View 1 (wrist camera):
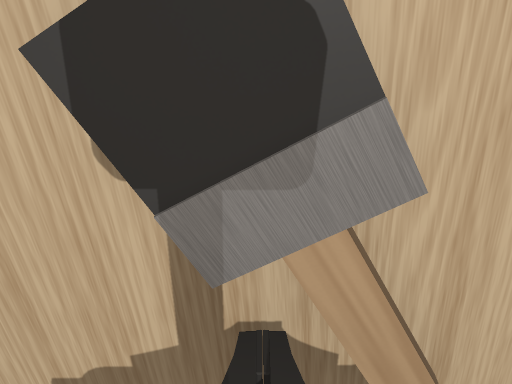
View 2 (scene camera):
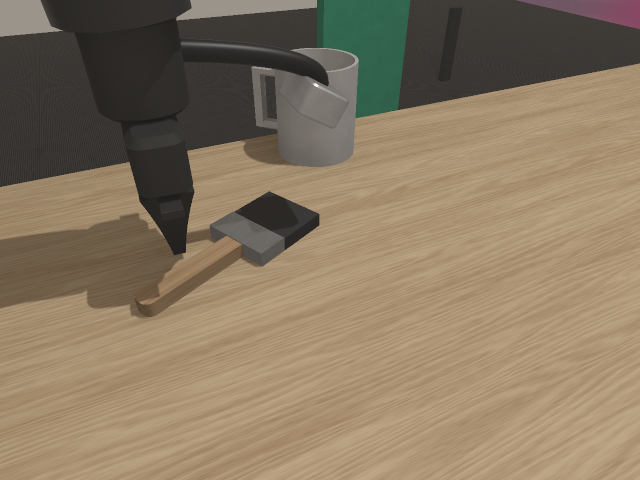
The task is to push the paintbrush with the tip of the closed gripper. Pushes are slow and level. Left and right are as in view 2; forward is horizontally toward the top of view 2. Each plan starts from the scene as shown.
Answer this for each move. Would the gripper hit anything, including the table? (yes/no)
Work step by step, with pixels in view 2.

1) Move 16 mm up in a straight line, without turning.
Path of the gripper's tip: (178, 249) to (175, 232)
Height above the table: 6 mm to 22 mm
Nothing is in the way.
Answer: no

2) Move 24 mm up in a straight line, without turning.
Path of the gripper's tip: (178, 249) to (173, 225)
Height above the table: 6 mm to 29 mm
Nothing is in the way.
Answer: no

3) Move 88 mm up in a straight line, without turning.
Path of the gripper's tip: (178, 249) to (155, 146)
Height above the table: 6 mm to 94 mm
Nothing is in the way.
Answer: no
